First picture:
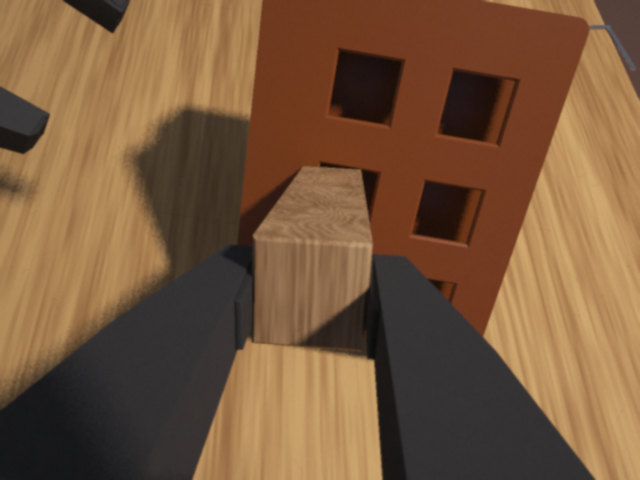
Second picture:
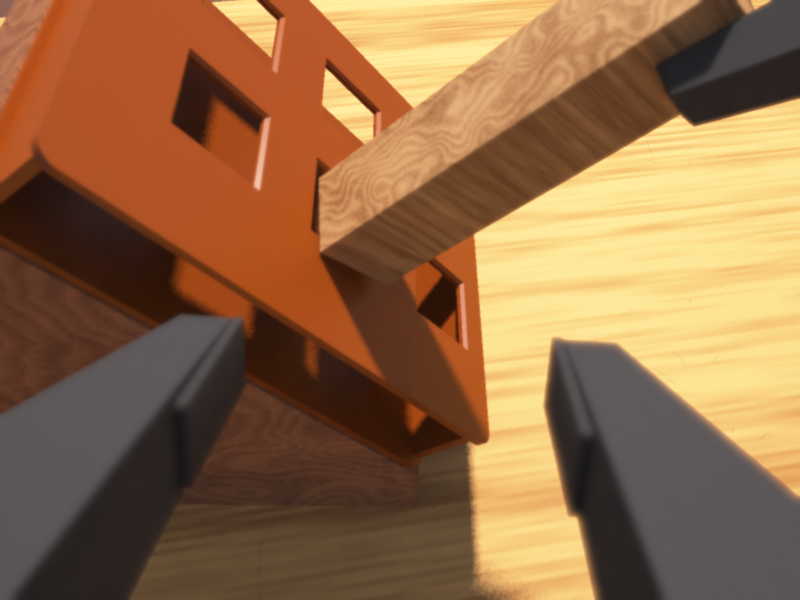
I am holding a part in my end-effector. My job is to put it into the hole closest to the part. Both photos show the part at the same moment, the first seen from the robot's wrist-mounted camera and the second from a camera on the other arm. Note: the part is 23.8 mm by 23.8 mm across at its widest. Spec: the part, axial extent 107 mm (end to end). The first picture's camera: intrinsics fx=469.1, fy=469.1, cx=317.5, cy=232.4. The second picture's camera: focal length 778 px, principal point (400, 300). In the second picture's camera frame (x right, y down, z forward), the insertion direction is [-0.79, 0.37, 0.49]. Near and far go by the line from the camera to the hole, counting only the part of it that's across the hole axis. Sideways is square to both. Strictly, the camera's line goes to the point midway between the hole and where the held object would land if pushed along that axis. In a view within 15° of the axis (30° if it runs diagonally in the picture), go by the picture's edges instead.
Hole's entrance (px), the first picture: (343, 196)
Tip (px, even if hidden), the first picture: (330, 196)
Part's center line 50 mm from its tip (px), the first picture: (324, 226)
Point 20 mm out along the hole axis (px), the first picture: (343, 212)
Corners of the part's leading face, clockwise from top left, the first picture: (305, 167), (358, 171), (354, 223), (302, 219)
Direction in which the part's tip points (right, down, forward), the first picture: [0.07, -0.27, 0.96]
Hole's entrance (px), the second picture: (347, 219)
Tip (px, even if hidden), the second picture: (351, 233)
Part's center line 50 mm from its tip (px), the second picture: (498, 136)
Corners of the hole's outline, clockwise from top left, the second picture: (319, 161), (376, 210), (375, 276), (313, 228)
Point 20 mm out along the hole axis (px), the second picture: (405, 186)
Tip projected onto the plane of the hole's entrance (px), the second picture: (347, 235)
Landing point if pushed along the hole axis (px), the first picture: (330, 195)
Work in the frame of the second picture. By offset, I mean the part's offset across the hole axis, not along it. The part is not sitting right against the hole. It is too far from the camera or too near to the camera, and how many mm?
Too near to the camera, by 4.3 mm.
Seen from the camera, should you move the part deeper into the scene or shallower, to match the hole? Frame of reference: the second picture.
Deeper
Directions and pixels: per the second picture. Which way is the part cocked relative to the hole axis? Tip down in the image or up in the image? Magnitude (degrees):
Down, 4°
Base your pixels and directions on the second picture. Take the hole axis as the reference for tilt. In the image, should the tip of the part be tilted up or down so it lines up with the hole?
up
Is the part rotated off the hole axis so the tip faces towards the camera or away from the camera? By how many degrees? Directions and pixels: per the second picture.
Away, 5°
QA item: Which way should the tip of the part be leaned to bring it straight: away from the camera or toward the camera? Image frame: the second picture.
The tip should be leaned 5° toward the camera.
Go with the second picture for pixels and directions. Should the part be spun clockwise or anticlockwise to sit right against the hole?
clockwise
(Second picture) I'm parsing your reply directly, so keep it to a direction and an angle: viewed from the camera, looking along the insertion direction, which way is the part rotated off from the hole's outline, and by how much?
counterclockwise 7°
